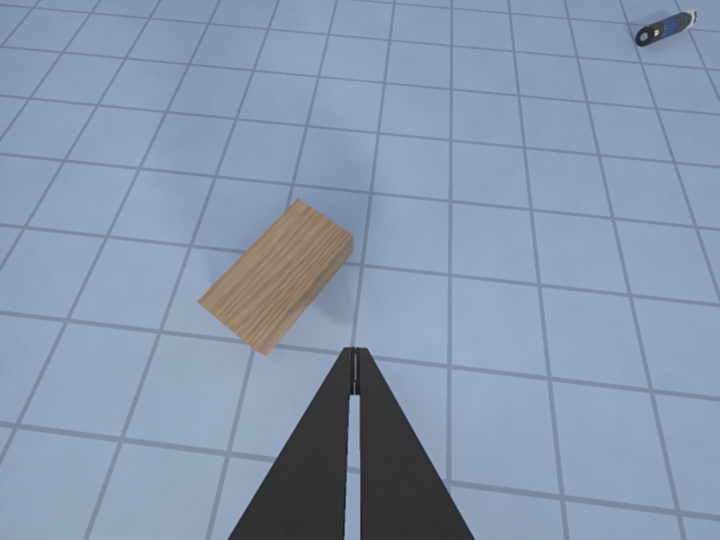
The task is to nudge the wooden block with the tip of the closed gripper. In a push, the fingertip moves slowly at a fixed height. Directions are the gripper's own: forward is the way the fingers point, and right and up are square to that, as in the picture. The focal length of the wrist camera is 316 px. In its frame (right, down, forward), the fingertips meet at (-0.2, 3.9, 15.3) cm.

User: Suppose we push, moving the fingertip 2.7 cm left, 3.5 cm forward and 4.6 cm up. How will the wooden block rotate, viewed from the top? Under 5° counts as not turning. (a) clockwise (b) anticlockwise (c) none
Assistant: b

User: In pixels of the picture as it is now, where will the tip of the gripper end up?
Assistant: (308, 244)

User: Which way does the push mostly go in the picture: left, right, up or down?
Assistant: up

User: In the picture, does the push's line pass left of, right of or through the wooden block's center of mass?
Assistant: Right of it

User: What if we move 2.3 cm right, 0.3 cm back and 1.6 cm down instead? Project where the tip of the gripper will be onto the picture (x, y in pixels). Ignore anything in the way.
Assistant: (402, 384)

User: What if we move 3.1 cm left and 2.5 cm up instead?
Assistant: (289, 301)
